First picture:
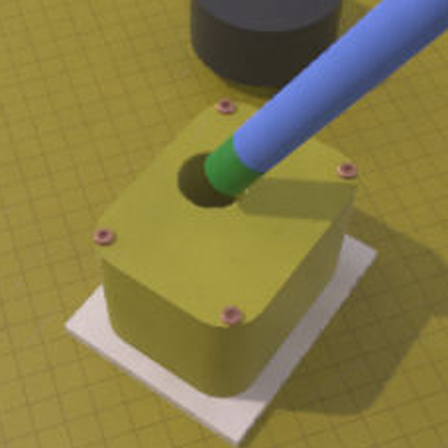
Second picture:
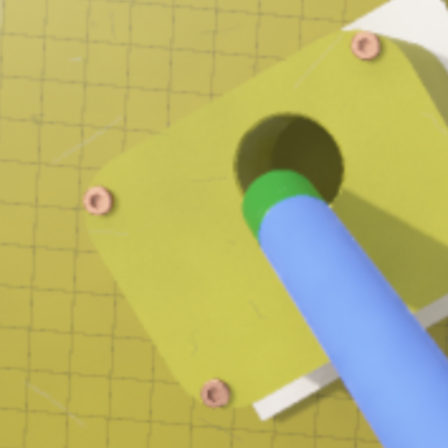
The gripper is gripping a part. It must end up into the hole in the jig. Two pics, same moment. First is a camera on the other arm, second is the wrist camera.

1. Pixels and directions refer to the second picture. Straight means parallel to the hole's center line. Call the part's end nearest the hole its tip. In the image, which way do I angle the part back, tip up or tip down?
Tip down
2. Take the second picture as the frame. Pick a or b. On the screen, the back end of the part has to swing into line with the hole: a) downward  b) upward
b
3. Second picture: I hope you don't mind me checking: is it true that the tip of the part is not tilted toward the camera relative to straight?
Yes
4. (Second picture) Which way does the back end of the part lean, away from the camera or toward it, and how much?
Toward the camera, 24 degrees.
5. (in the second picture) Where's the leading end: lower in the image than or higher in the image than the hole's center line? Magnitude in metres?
Lower, 0.0059 m
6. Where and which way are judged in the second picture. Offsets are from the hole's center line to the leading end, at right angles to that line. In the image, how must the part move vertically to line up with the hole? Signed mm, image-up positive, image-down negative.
+5.9 mm
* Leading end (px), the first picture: (223, 175)
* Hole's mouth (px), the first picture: (213, 179)
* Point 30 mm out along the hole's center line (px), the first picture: (215, 108)
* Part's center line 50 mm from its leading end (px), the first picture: (342, 75)
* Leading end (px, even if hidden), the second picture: (278, 203)
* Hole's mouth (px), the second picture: (289, 168)
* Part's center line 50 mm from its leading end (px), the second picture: (356, 315)
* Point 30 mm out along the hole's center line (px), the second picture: (243, 177)
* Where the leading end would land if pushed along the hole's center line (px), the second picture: (291, 200)
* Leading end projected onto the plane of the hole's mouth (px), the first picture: (222, 194)
